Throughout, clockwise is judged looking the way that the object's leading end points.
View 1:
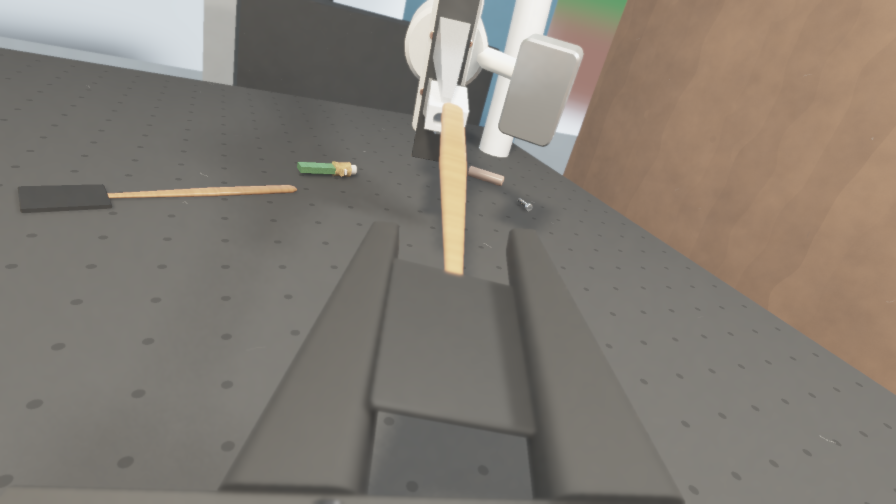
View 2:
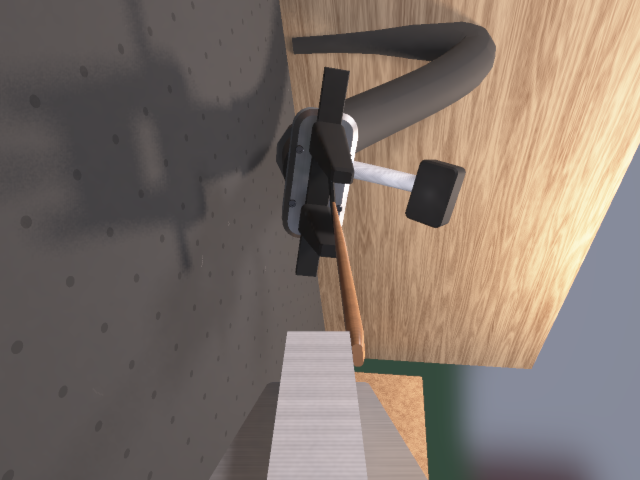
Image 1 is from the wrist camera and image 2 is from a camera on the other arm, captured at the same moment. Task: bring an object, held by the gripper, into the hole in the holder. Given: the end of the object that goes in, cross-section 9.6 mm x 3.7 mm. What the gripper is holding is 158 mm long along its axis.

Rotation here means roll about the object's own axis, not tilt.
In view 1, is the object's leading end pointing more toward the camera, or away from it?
Away

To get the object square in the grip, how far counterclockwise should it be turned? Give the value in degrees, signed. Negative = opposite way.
14
